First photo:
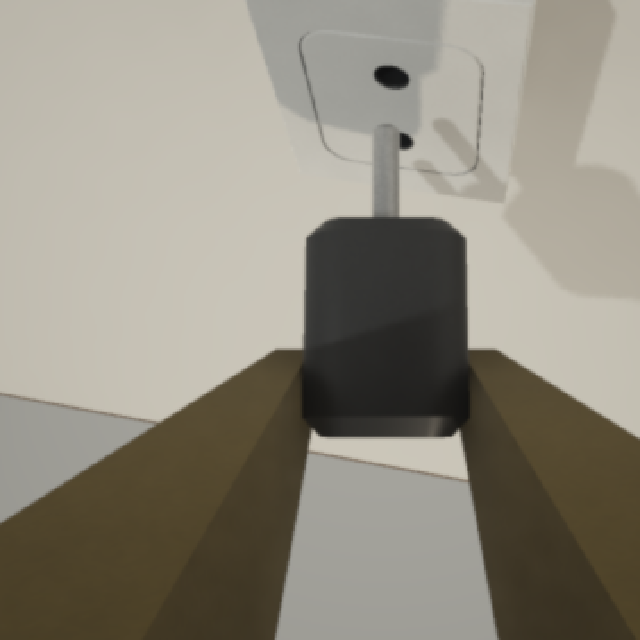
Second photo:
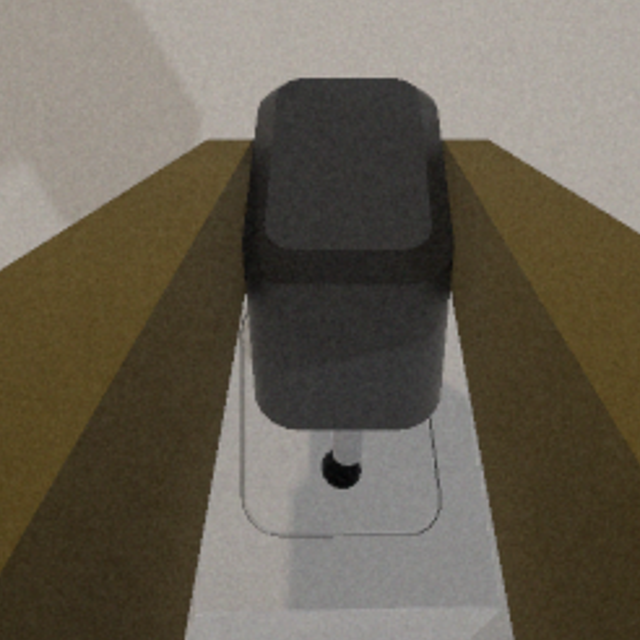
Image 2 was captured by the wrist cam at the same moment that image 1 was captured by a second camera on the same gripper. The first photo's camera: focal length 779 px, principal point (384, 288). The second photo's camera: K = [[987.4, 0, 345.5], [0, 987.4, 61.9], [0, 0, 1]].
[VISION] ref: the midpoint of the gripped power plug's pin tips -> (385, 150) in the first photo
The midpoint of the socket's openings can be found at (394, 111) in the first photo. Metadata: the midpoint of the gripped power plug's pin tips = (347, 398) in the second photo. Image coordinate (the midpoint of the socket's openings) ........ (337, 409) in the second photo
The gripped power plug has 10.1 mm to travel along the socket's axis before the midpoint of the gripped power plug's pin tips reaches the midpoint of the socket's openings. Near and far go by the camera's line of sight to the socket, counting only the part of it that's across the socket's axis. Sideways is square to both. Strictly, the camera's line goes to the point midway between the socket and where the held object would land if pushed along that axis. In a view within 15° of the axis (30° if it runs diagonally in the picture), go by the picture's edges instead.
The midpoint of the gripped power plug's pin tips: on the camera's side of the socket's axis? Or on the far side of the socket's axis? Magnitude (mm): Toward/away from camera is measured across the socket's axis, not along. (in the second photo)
2.7 mm to the camera's side

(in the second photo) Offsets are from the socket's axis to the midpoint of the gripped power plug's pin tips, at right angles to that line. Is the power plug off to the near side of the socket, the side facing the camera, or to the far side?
near

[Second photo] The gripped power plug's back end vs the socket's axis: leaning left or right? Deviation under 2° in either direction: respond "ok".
left

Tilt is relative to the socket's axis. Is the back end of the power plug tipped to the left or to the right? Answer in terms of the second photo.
left

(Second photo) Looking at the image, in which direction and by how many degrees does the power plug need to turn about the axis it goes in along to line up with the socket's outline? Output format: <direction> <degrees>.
counterclockwise 5

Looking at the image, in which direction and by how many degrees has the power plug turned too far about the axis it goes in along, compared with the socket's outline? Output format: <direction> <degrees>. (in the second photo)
clockwise 5

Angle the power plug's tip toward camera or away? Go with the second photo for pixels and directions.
away

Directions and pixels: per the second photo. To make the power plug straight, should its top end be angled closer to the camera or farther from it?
It should be angled closer to the camera.
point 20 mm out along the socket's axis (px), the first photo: (372, 206)
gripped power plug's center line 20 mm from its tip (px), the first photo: (385, 262)
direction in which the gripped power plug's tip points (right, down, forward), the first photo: [0.00, -0.98, 0.19]
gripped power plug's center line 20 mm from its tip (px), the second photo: (347, 310)
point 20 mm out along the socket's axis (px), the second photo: (363, 351)
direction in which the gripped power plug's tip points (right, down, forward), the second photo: [0.00, 0.82, 0.58]
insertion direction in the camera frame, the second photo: [-0.20, 0.68, 0.71]
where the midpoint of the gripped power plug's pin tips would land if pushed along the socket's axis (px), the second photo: (334, 425)
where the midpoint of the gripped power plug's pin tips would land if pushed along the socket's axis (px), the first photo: (397, 102)
